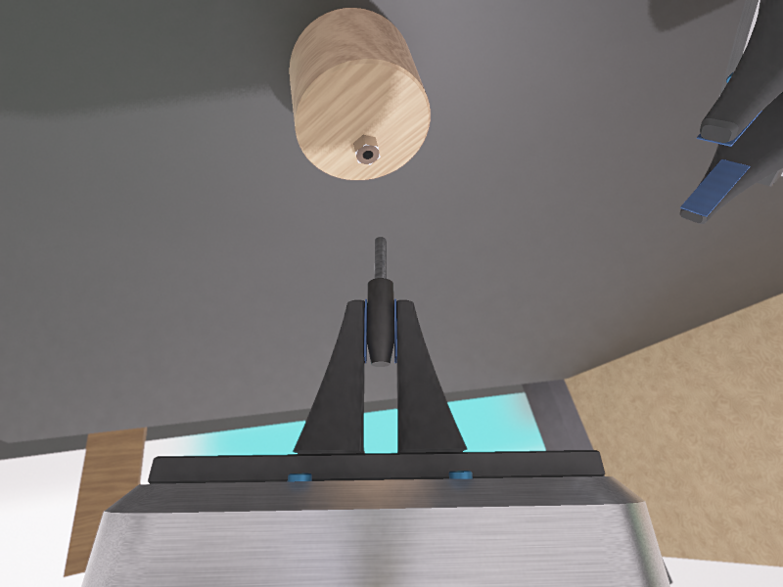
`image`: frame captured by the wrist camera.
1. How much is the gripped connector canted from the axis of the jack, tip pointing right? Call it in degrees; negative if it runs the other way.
10

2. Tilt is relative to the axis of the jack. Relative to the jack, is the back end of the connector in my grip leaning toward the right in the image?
No

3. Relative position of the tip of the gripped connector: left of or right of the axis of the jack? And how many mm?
left, 2.4 mm

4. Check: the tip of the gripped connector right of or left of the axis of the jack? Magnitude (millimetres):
left, 2.4 mm
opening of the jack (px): (367, 154)
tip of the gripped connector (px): (380, 239)
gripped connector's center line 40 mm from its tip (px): (380, 349)
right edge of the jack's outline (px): (373, 153)
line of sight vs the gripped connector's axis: 54 degrees
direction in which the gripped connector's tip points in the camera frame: [-0.01, -0.89, 0.46]
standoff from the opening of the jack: 40.5 mm
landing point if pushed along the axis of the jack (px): (362, 157)
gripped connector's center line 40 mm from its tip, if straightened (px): (404, 347)
